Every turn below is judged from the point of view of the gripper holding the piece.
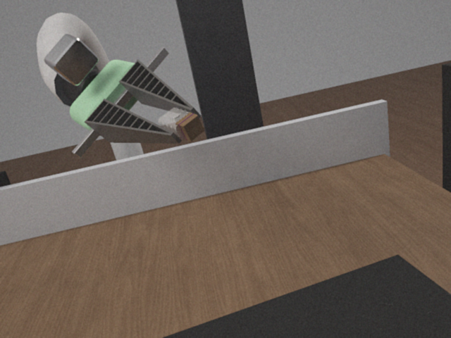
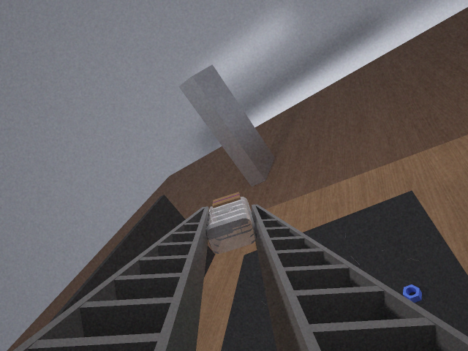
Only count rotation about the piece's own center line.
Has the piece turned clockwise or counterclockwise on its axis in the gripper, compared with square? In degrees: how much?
counterclockwise, 16 deg
